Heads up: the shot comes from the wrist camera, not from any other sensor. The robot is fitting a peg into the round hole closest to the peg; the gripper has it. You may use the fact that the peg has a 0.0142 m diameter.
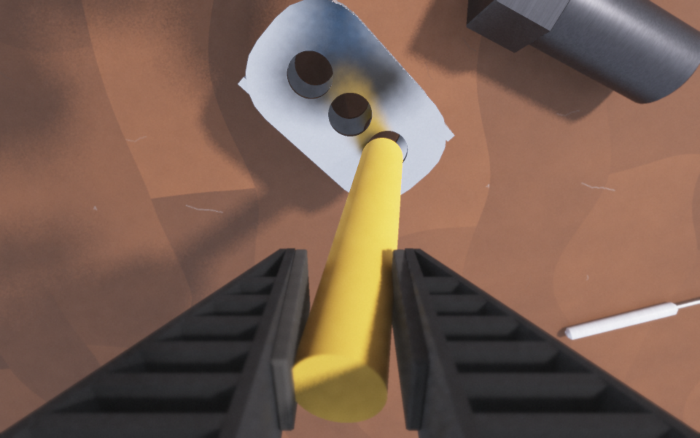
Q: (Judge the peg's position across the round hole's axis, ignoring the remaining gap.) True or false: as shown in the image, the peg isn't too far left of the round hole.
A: False
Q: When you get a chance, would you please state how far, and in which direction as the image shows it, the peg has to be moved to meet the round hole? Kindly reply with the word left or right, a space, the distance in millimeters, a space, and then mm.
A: right 2.1 mm
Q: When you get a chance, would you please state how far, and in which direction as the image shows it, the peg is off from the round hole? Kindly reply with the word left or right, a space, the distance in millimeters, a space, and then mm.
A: left 2.1 mm
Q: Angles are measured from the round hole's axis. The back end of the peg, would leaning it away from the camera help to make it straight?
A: Yes
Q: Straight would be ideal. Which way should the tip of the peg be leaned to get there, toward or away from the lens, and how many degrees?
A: Toward the lens, 2°
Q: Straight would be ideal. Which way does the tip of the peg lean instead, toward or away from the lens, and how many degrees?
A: Away from the lens, 2°
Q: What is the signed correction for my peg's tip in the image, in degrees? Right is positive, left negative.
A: -8°
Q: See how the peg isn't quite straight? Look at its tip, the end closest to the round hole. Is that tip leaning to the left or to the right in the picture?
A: Right
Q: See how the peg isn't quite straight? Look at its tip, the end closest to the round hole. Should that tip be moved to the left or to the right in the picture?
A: Left
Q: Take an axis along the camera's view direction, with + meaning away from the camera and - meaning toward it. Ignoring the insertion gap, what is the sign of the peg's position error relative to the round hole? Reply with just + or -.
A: +
